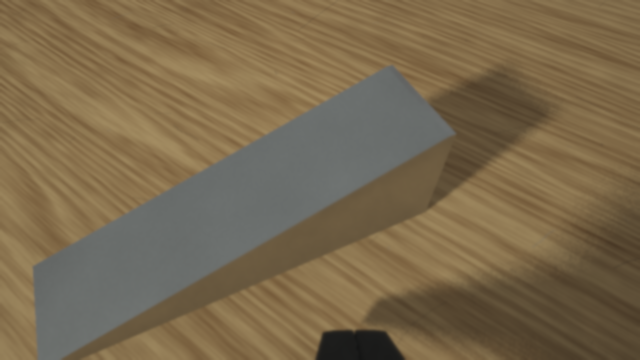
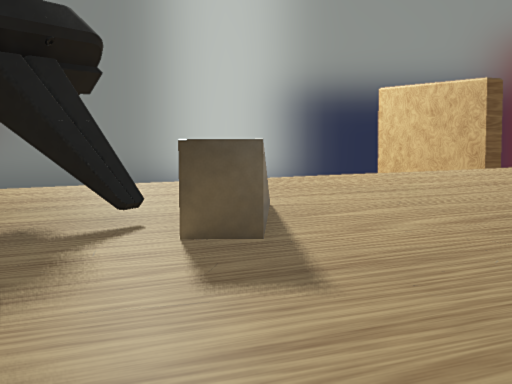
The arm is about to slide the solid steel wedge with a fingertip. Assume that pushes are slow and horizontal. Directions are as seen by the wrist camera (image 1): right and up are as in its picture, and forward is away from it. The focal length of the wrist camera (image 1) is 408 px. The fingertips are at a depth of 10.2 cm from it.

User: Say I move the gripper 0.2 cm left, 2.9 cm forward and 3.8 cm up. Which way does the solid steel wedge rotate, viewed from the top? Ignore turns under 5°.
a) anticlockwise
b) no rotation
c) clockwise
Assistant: a

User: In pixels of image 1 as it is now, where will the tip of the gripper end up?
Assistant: [340, 182]

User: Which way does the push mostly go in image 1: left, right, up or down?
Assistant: up
